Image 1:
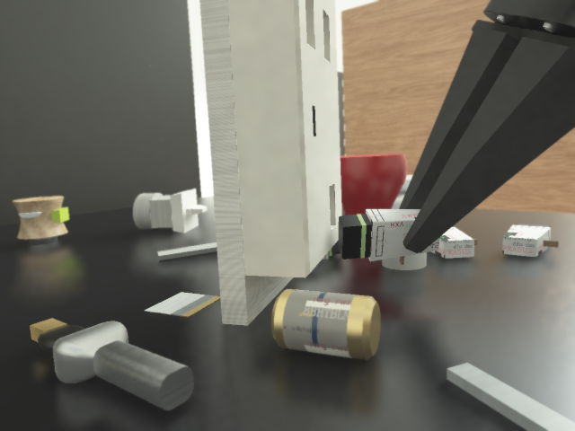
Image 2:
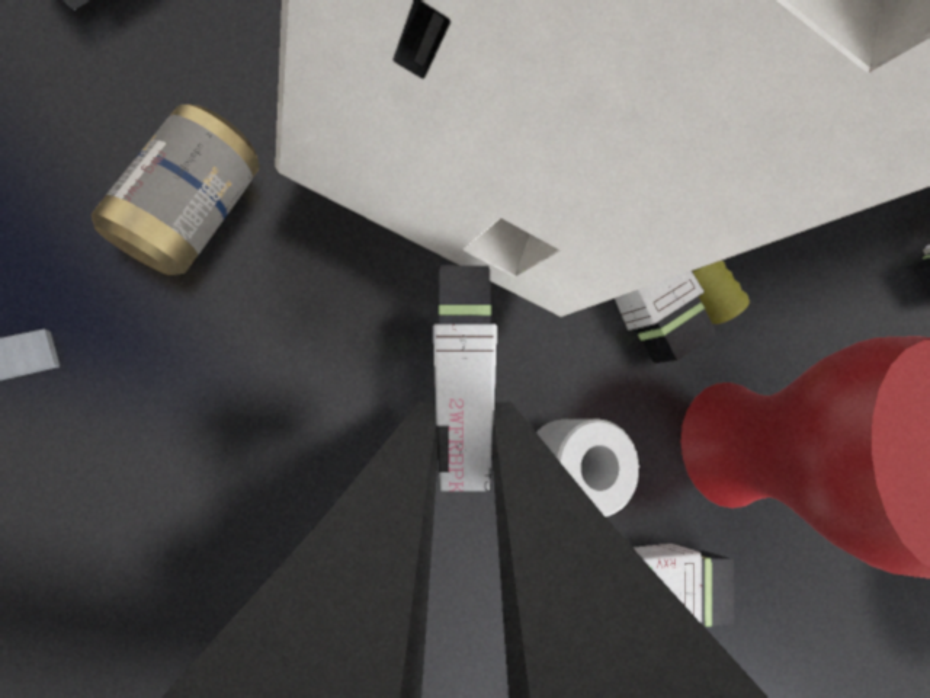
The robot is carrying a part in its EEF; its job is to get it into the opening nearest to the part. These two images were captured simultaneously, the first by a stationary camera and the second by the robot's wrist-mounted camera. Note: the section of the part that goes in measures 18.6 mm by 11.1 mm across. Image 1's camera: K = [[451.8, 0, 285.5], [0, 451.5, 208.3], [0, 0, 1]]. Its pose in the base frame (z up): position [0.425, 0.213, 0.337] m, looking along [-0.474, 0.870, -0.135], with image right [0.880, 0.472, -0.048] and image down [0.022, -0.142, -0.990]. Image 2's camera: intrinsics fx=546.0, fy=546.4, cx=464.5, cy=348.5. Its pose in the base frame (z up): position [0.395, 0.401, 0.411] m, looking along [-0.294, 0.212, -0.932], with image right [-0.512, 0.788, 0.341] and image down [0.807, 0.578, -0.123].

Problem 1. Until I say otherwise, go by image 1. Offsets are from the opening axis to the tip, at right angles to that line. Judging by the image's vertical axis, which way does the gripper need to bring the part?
Up
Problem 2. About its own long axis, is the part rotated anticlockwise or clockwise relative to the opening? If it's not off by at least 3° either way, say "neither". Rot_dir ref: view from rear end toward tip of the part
anticlockwise
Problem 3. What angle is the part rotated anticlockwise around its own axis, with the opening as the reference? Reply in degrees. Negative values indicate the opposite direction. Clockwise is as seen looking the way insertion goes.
20.1
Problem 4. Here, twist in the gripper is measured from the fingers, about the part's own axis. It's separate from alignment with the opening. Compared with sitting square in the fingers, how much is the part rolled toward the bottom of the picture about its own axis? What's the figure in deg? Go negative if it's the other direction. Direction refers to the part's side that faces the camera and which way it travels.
0.0
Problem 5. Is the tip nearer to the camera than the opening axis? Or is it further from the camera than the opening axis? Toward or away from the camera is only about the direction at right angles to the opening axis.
nearer
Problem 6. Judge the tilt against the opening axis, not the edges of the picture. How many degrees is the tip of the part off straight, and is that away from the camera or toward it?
20.7°, toward the camera
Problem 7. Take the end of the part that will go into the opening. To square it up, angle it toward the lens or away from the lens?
Away from the lens
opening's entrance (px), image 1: [332, 206]
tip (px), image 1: [340, 237]
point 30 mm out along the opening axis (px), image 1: [394, 206]
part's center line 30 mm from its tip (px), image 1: [399, 232]
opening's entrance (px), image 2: [508, 250]
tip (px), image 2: [465, 276]
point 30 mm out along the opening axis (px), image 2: [460, 378]
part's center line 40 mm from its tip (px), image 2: [465, 447]
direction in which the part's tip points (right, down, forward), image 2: [0.00, -0.99, 0.15]
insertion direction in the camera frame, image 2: [0.35, -0.91, 0.25]
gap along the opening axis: 3.9 mm
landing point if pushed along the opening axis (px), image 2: [470, 262]
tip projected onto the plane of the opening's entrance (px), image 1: [332, 237]
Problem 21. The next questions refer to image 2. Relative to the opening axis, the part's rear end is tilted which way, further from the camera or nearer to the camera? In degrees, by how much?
further, 4.4°
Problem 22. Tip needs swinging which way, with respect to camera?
Away from the camera.
